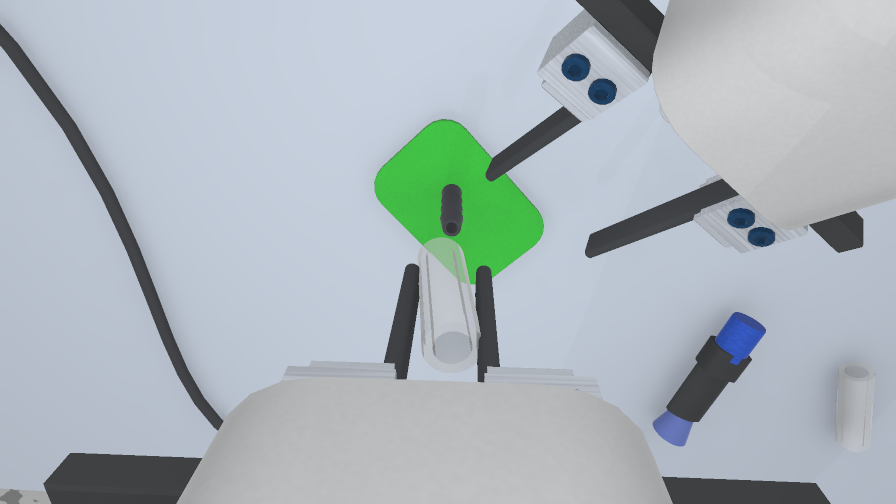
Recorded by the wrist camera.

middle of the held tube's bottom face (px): (440, 258)
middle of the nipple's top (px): (451, 228)
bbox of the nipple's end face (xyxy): [442, 219, 460, 236]
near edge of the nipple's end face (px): (451, 219)
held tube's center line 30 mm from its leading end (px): (449, 327)
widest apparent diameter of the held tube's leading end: 46 px
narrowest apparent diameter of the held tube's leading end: 41 px
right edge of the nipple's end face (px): (461, 228)
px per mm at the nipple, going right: 3.5
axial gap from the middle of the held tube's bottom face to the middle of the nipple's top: 24 mm
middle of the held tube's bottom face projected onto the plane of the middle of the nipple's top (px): (442, 220)
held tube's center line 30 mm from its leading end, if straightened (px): (437, 326)
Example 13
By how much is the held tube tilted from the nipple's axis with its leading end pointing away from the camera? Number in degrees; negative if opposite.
-0.3
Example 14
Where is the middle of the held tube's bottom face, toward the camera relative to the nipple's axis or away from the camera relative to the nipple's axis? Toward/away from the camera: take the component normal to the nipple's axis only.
toward
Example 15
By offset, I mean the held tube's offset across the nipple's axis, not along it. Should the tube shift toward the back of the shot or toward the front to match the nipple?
Toward the back
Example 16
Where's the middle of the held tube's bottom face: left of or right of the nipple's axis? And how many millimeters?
left, 3 mm
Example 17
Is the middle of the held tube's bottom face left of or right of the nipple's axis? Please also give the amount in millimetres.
left, 3 mm
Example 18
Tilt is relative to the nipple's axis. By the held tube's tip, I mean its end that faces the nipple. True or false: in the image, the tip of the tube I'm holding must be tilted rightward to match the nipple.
True
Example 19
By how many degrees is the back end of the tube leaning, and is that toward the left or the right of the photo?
4.5°, toward the right.
